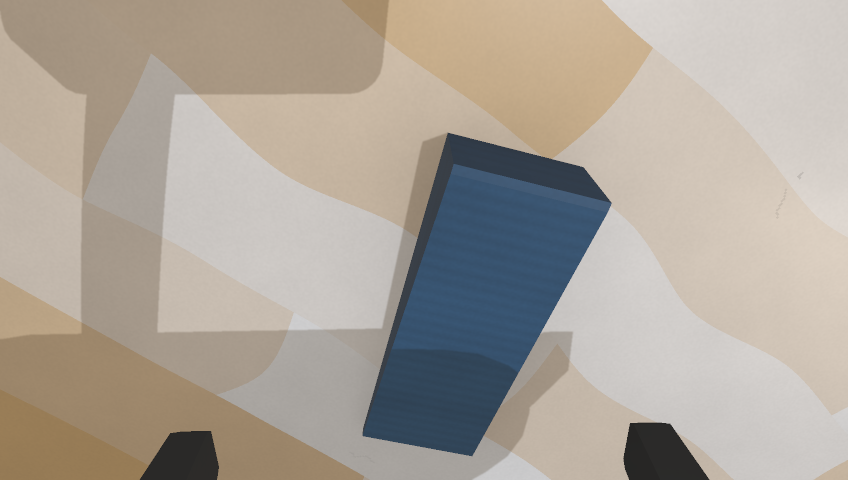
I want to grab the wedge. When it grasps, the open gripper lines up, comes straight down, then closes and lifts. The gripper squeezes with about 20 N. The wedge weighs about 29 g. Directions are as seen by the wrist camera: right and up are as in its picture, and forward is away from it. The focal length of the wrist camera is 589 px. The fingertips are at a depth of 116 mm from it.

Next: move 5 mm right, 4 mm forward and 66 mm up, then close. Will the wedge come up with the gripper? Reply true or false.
false

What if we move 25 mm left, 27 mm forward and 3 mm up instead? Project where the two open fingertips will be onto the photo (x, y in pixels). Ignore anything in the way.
[150, 395] and [485, 389]

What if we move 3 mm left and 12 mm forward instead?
[218, 429] and [592, 422]

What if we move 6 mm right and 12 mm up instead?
[243, 386] and [654, 379]

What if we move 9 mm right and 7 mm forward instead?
[268, 437] and [657, 430]

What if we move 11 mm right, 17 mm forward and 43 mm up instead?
[293, 231] and [650, 225]
